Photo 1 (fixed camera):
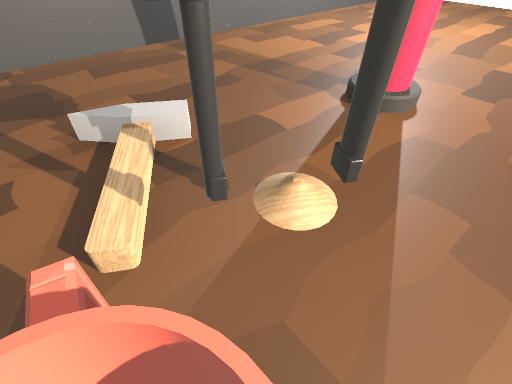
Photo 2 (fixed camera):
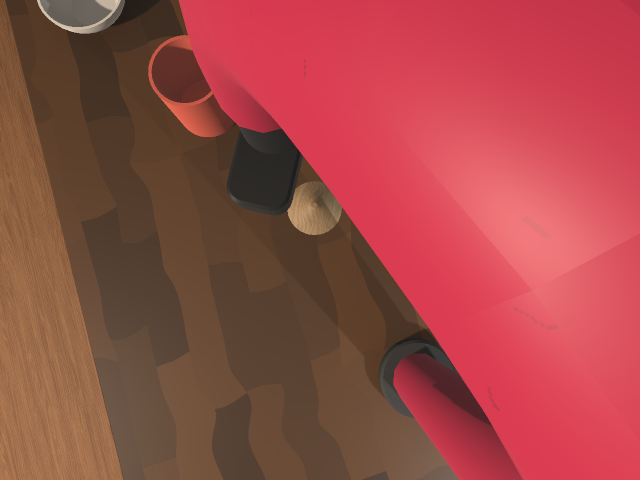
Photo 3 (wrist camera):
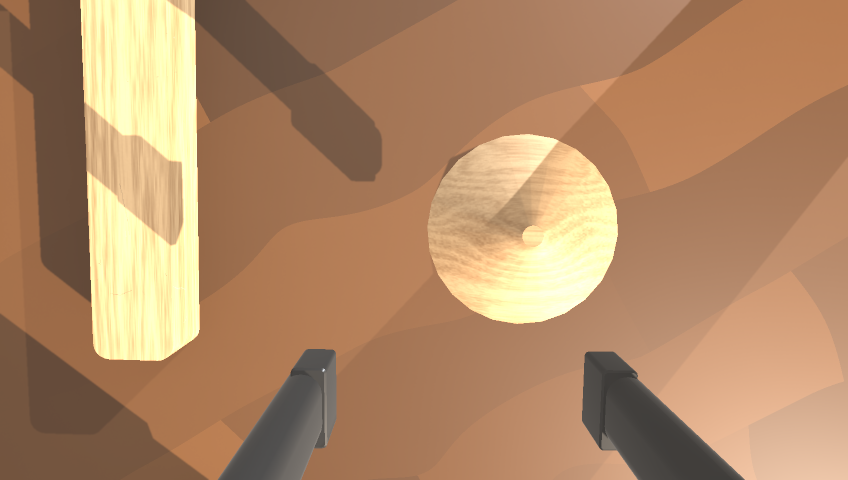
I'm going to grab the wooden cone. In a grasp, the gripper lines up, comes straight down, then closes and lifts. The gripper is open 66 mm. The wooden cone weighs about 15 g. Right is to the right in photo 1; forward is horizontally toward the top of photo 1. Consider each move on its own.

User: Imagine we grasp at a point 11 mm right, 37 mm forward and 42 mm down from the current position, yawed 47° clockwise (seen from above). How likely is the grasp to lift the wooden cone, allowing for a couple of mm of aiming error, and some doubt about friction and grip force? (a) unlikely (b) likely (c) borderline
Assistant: a

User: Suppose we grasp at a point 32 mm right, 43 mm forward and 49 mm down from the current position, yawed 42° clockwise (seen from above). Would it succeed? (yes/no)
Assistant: no

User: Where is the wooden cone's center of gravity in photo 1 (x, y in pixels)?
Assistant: (295, 193)

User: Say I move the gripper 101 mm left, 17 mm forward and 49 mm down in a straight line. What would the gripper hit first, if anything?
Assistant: The hammer

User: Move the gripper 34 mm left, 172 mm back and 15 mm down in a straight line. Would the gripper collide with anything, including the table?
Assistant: Yes.
